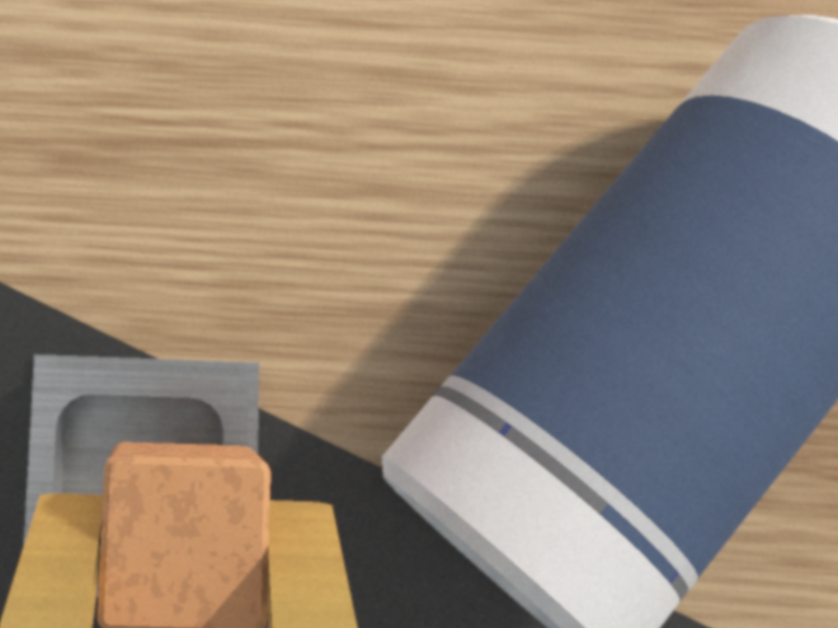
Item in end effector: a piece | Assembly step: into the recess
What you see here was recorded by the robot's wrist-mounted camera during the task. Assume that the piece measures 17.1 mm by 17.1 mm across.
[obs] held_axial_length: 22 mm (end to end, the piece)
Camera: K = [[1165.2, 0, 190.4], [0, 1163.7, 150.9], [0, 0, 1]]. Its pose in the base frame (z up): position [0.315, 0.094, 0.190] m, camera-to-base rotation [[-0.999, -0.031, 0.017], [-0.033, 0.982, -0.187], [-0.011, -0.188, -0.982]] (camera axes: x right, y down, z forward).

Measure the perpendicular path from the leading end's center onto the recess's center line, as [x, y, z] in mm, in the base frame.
[7.1, -1.0, 0.0]
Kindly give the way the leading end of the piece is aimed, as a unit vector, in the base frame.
[0.03, -0.01, -1.00]
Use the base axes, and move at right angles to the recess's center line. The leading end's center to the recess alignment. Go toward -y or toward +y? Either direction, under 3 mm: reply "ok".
ok
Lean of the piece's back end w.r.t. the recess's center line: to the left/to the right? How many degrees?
Right, 2°
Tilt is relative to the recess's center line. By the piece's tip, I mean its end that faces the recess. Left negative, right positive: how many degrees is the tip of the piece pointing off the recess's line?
-2°
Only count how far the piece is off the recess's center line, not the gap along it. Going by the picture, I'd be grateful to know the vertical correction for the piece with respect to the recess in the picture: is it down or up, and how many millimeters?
Up, 1.3 mm
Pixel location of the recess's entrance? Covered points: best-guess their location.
(137, 482)
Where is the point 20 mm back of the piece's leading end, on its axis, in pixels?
(184, 543)
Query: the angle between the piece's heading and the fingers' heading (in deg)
33°
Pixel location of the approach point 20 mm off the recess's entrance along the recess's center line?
(129, 496)
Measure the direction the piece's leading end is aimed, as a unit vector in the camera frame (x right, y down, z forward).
[-0.02, 0.18, 0.98]
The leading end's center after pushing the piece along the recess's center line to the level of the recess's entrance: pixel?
(185, 491)
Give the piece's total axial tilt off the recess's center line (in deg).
2°
